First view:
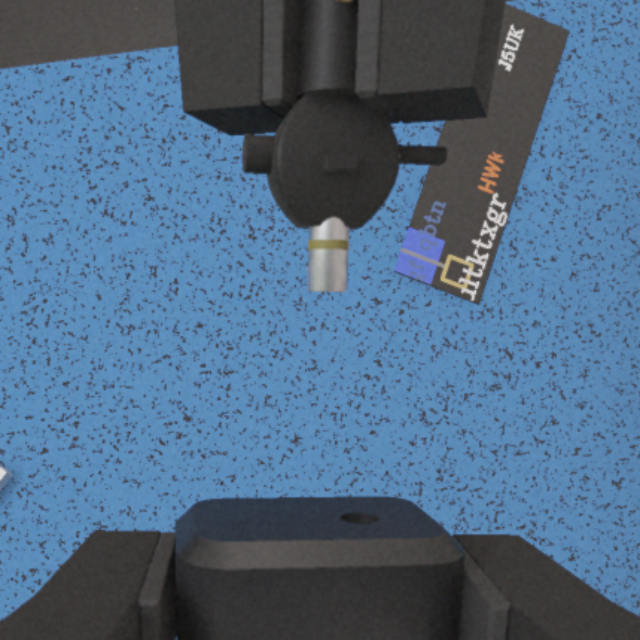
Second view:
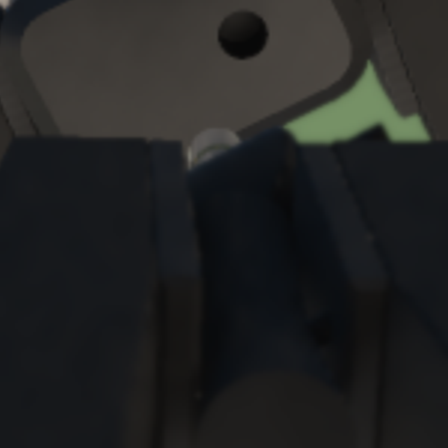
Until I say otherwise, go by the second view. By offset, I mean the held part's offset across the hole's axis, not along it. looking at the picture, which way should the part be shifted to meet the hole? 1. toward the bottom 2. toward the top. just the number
2
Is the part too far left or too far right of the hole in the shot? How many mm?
Left, 4.2 mm
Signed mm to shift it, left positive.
-4.2 mm
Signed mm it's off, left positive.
4.2 mm
